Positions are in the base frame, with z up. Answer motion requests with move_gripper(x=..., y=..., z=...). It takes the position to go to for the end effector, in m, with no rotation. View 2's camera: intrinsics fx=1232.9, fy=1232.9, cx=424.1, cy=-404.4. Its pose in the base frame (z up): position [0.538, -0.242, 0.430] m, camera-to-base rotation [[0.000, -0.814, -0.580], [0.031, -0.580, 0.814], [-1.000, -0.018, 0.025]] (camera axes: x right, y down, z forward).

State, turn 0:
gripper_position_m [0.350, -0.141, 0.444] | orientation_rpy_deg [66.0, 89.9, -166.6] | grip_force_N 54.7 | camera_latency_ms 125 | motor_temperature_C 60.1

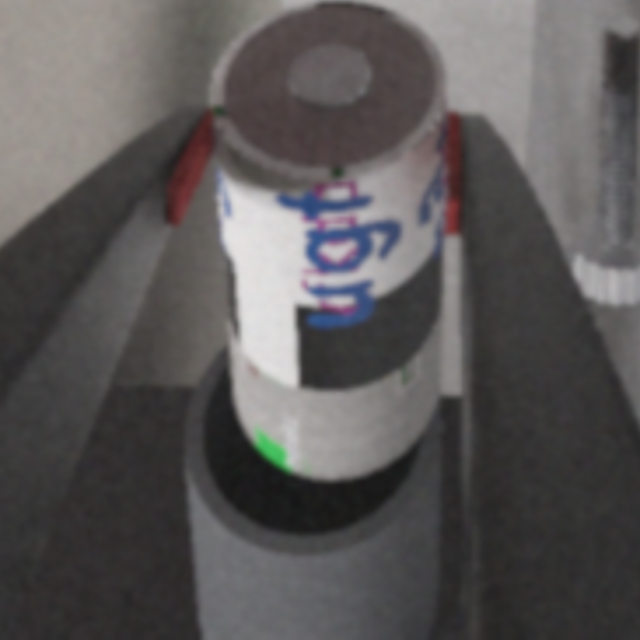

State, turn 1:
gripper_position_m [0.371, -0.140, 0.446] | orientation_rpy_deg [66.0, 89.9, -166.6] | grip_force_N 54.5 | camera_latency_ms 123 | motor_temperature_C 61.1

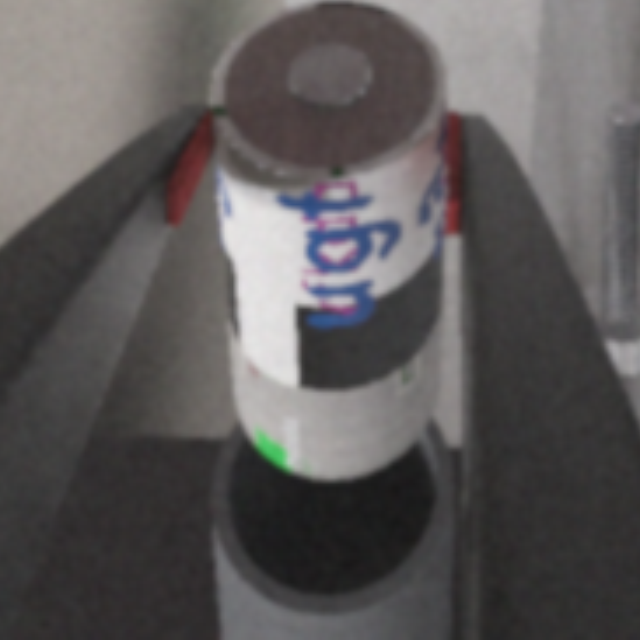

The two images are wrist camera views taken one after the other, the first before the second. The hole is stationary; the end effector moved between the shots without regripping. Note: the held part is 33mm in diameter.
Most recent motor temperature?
61.1 C

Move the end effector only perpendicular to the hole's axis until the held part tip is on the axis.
move_gripper(x=0.371, y=-0.140, z=0.447)

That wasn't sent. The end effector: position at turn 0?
[0.350, -0.141, 0.444]

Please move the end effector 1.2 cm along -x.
move_gripper(x=0.359, y=-0.140, z=0.446)
